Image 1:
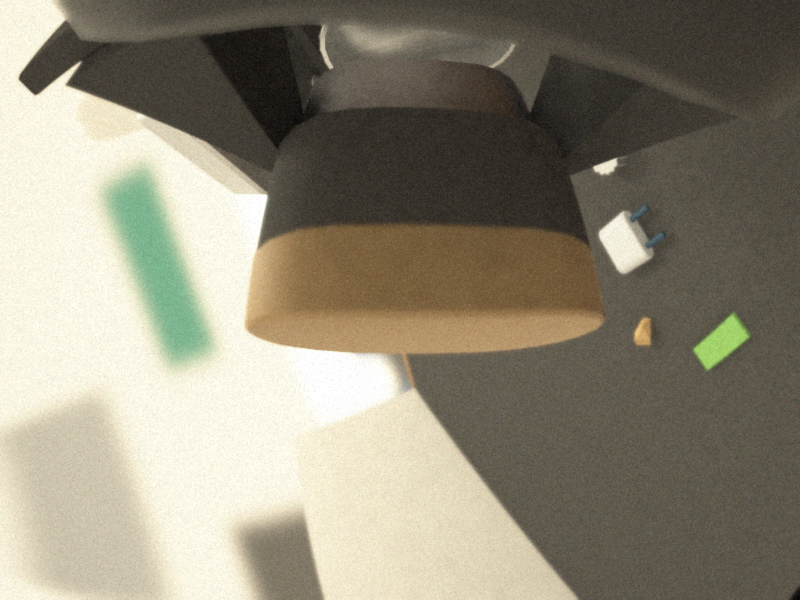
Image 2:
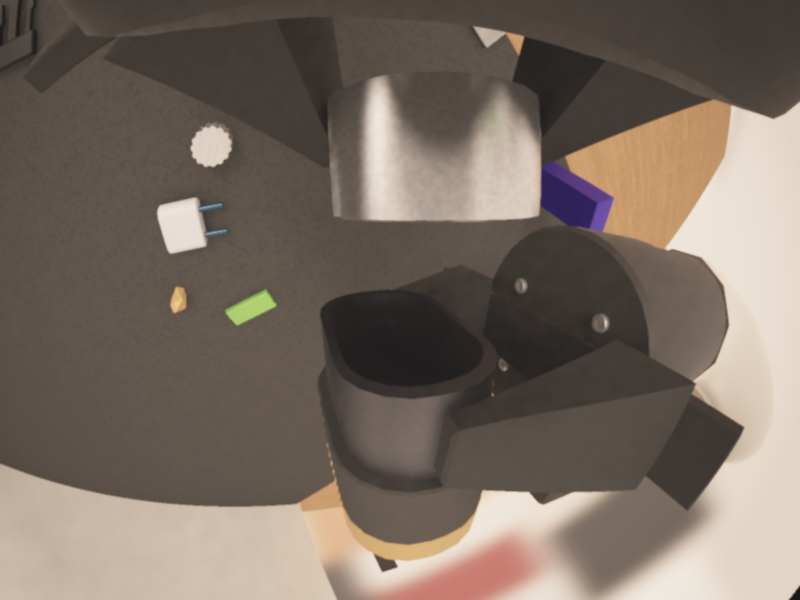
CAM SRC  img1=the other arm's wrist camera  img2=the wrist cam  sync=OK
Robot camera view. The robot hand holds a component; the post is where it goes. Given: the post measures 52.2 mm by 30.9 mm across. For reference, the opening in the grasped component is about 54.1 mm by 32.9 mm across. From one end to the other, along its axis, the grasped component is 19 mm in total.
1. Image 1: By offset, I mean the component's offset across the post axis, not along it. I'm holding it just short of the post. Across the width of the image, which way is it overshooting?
To the right.

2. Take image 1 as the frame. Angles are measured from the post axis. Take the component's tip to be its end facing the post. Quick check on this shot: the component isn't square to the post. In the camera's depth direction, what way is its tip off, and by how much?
Toward the camera, 2°

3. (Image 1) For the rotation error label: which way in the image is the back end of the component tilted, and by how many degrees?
Left, 2°

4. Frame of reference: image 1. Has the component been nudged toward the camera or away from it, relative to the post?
Toward it
